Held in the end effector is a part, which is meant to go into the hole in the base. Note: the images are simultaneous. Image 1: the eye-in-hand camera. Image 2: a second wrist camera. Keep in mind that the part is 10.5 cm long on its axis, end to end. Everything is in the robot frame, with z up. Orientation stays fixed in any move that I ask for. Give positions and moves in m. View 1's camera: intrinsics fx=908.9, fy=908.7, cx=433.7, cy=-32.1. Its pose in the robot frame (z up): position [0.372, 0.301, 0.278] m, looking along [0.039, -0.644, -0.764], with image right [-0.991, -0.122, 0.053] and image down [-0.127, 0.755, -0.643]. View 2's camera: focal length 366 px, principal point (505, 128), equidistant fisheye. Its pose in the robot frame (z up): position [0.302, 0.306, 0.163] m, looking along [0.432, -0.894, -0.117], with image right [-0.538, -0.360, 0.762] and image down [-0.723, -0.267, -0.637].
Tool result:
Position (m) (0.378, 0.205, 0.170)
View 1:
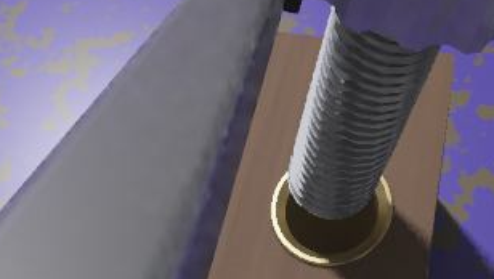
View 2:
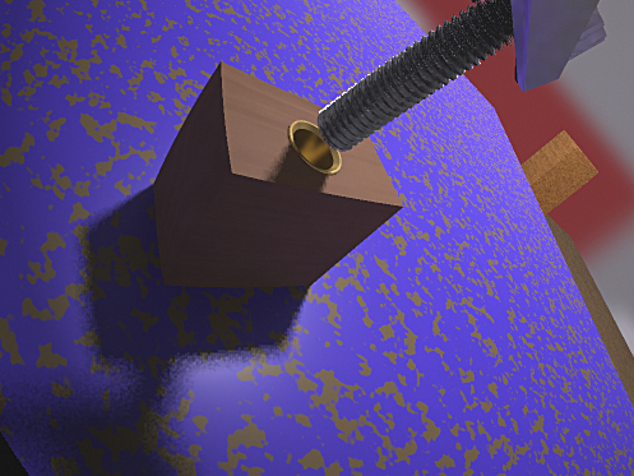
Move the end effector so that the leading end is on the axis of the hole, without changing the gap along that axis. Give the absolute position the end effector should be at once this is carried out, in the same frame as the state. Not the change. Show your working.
Now at (0.378, 0.205, 0.170)
Move by (0.000, 0.002, 0.000)
x: 0.378 + 0.000 = 0.378
y: 0.205 + 0.002 = 0.207
z: 0.170 + 0.000 = 0.170
Answer: (0.378, 0.207, 0.170)

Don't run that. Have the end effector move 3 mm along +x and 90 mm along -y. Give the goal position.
(0.381, 0.115, 0.170)
